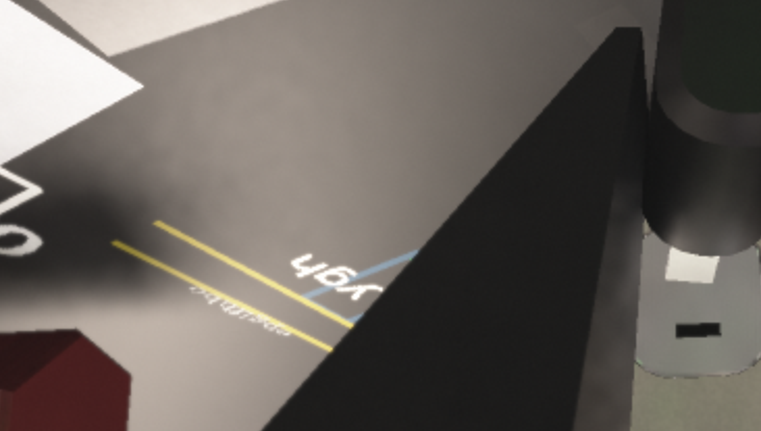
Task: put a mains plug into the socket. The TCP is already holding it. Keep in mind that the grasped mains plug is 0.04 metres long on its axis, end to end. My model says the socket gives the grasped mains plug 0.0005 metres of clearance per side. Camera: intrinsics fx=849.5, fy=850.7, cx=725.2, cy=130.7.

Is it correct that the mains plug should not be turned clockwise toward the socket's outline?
Yes
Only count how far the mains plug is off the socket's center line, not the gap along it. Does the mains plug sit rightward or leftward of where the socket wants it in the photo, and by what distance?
Leftward, 0.8 mm
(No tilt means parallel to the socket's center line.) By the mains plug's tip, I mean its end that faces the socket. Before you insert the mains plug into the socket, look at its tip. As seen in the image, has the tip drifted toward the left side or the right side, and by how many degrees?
The left side, 7.5 degrees
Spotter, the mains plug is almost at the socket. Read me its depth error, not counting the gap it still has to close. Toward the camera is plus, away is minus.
+4.8 mm
